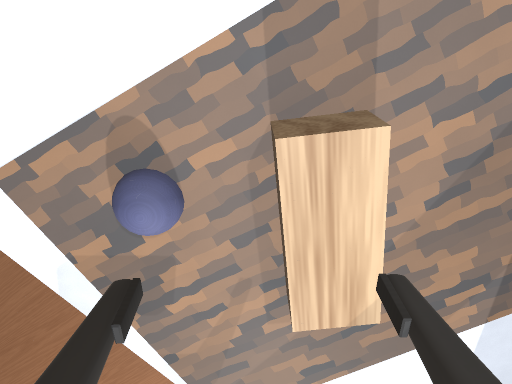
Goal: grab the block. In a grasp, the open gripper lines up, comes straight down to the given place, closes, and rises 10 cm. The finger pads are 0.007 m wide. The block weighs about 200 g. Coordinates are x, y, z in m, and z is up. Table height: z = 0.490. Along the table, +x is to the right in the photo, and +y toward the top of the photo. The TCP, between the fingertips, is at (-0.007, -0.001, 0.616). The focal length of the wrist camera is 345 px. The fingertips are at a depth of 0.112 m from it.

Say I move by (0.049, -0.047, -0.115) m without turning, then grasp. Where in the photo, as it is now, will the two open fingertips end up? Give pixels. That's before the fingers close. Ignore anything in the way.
(270, 226) and (380, 224)

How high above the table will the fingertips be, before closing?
0.011 m

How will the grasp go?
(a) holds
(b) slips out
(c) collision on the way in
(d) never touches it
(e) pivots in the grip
a
